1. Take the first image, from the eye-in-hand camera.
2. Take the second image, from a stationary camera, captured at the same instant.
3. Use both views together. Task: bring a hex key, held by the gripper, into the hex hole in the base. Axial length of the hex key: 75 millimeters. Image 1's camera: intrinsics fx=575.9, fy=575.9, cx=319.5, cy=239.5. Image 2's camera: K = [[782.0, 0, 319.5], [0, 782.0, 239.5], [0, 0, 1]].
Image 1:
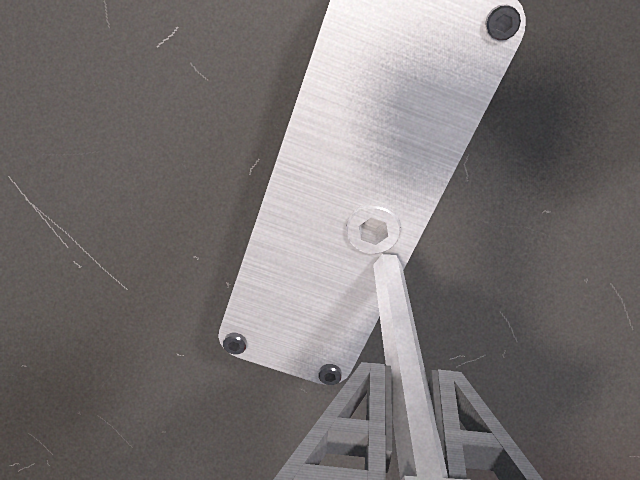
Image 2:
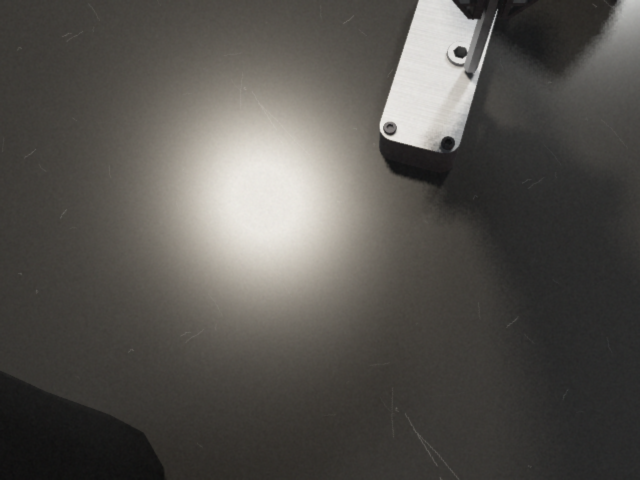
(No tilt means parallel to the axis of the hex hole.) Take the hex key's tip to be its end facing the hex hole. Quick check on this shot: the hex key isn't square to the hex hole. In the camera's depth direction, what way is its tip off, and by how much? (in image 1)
Away from the camera, 3.0°
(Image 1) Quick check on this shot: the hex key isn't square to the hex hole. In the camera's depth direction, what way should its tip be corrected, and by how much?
Toward the camera, 3.0°
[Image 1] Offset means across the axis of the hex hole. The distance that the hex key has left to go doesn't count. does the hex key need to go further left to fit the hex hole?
yes
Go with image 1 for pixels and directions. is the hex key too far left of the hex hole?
no
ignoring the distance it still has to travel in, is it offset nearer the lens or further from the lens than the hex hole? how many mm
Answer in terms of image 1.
further from the lens, 10 mm
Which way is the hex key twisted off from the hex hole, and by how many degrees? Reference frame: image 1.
Counterclockwise, 16.1°
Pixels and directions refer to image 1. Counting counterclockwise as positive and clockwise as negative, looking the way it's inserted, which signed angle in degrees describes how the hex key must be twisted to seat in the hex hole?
-16.1°
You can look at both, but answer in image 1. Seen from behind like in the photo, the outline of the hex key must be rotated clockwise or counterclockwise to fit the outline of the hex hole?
clockwise
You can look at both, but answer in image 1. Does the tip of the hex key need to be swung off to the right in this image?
Yes.
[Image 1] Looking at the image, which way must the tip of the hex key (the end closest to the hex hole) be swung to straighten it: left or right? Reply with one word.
right
